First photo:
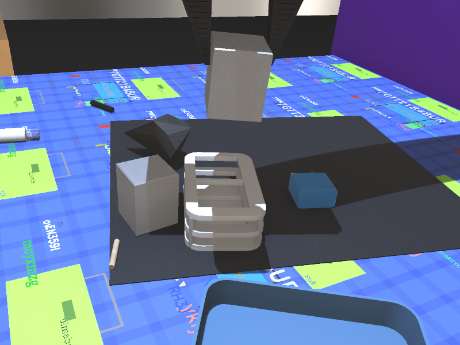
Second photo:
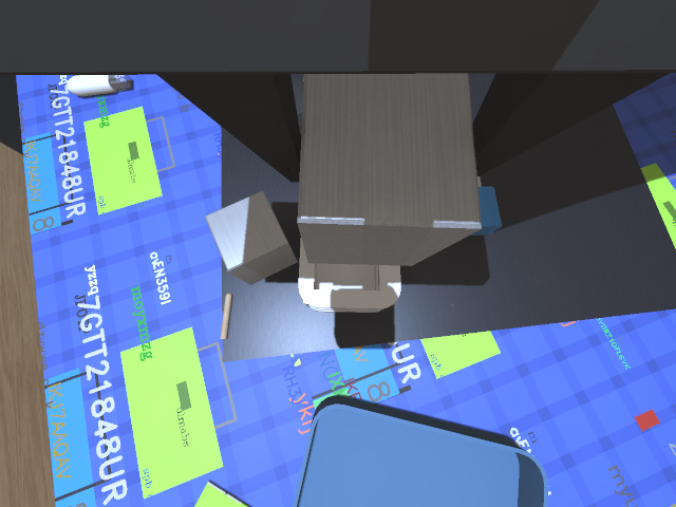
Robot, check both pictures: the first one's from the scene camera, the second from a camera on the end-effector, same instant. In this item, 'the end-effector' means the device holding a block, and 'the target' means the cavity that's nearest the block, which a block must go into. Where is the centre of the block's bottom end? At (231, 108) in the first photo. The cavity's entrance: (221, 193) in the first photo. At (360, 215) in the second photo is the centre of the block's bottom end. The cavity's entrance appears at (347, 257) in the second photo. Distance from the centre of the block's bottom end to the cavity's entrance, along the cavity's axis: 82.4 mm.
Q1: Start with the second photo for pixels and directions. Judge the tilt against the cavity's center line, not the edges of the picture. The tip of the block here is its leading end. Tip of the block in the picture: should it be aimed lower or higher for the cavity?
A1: lower
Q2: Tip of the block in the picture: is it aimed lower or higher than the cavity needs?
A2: higher
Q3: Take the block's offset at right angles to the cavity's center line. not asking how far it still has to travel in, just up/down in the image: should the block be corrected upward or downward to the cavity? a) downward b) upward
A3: b
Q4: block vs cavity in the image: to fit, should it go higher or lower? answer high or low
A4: high
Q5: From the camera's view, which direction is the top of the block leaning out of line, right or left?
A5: Right
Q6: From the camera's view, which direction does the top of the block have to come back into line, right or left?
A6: Left
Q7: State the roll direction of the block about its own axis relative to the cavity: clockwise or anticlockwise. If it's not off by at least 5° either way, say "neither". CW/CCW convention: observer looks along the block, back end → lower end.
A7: neither
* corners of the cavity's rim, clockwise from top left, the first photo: (196, 180), (243, 180), (249, 207), (198, 207)
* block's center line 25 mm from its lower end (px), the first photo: (235, 79)
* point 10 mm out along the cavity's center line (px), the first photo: (222, 183)
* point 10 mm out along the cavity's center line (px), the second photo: (347, 254)
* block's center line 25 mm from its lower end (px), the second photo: (369, 191)
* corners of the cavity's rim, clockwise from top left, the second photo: (316, 227), (378, 228), (379, 290), (313, 289)
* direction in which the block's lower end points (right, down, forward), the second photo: [-0.05, 0.20, 0.98]
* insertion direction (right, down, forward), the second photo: [-0.02, 0.27, 0.96]
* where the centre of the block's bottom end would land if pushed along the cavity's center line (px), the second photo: (349, 262)
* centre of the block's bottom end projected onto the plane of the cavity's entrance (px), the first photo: (224, 195)
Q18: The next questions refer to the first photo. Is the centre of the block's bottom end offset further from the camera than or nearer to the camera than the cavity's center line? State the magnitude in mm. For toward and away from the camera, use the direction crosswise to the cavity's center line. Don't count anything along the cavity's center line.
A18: 2.8 mm nearer
